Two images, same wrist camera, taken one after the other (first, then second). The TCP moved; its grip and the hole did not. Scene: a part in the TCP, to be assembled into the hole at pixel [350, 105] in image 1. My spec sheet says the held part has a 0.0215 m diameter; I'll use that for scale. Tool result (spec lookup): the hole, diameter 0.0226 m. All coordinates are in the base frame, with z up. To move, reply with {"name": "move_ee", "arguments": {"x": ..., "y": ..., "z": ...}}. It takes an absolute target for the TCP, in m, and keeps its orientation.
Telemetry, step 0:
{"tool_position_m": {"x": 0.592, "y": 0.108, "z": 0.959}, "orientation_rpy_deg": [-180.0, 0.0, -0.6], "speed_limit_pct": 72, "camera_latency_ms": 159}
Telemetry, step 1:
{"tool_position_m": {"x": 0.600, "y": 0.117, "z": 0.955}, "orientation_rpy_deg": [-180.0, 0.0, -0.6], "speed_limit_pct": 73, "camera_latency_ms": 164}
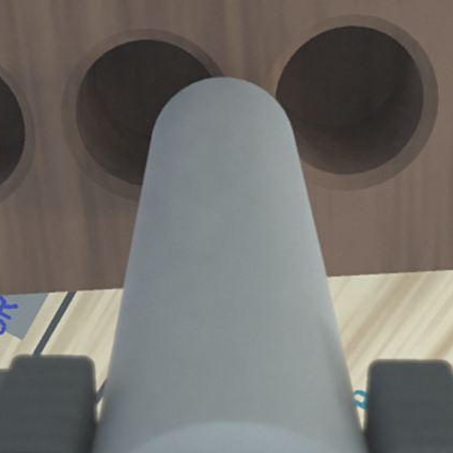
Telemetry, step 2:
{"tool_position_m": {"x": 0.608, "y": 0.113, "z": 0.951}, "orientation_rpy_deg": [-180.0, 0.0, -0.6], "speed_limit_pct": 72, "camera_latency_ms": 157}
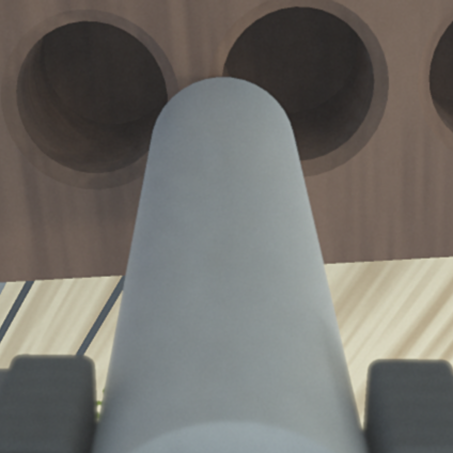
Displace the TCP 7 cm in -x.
{"name": "move_ee", "arguments": {"x": 0.538, "y": 0.113, "z": 0.951}}

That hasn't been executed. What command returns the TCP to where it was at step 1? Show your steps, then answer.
Now at {"x": 0.608, "y": 0.113, "z": 0.951}
Move by {"x": -0.008, "y": 0.004, "z": 0.004}
x: 0.608 - 0.008 = 0.600
y: 0.113 + 0.004 = 0.117
z: 0.951 + 0.004 = 0.955
Final answer: {"name": "move_ee", "arguments": {"x": 0.600, "y": 0.117, "z": 0.955}}
